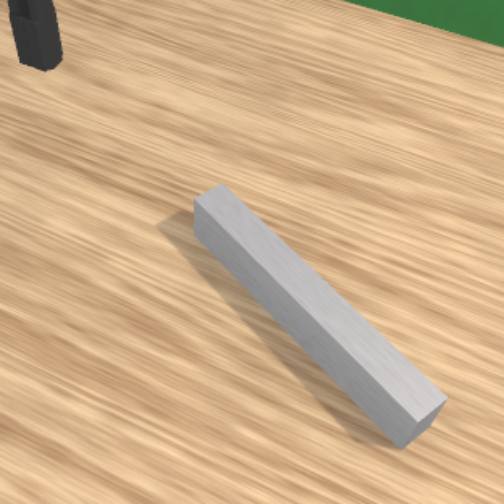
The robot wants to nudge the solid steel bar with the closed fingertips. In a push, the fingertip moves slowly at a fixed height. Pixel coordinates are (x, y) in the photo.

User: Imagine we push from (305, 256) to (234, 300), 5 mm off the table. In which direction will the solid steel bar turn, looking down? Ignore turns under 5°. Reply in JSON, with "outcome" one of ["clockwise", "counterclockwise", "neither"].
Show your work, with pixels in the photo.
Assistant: In the photo, it goes mostly left.
The center of mass is at (304, 305). Projected to the push's height, it's at (301, 316).
The push's line passes above the center of mass.
Pushing left, above the center of mass, turns it counterclockwise.
Answer: {"outcome": "counterclockwise"}
